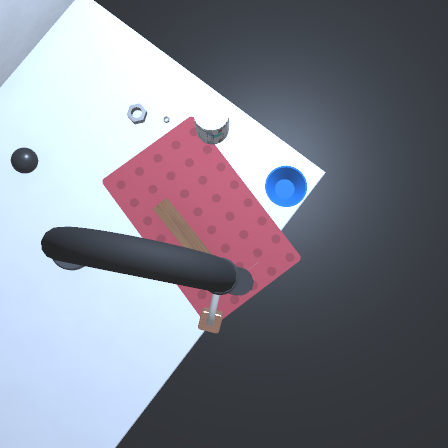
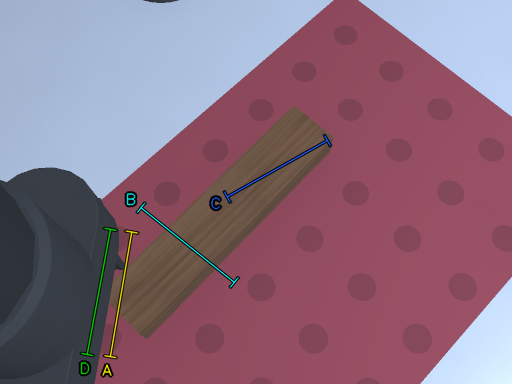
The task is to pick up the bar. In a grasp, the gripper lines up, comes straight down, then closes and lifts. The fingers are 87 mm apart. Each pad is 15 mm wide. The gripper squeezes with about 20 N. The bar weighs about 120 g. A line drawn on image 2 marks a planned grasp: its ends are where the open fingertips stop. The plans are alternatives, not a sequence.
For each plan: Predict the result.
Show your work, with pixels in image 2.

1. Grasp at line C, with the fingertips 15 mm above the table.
Open fingertips: [227, 196] and [327, 140]
Way in: a finger hits the bar at [333, 137].
Answer: A finger hits the bar on the way in.

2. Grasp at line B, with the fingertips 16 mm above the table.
Open fingertips: [141, 207] and [234, 282]
Way in: clear.
The fingers overlap it by 10 mm from their tips.
Width at the pads: 40 mm
Once gripped, the pads press on it about 5° from head-on.
Weight: about 120 g
Center of mass: [223, 217], 32 mm horizontally from the middle of where it's gripped
The pads can hold that.
Answer: It's held firmly, and lifts cleanly.
